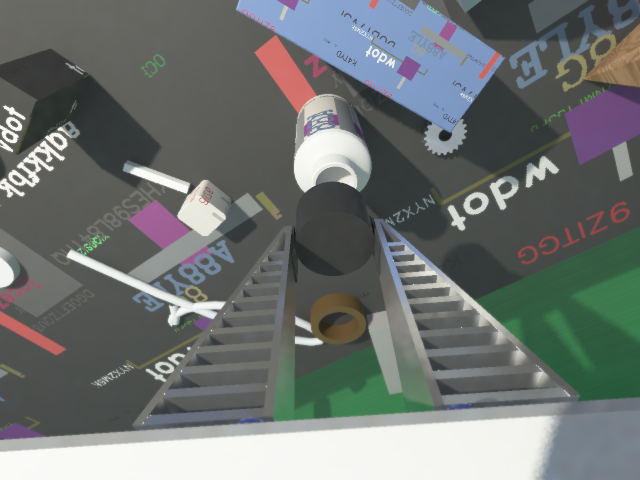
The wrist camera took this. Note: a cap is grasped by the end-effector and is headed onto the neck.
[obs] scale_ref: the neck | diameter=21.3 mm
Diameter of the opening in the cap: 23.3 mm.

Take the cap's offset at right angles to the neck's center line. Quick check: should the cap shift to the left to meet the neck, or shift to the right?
It should shift to the right.
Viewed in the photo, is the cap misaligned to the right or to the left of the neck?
Left
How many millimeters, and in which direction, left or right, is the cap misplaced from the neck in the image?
2.7 mm, left
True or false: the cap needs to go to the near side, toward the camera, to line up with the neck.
False
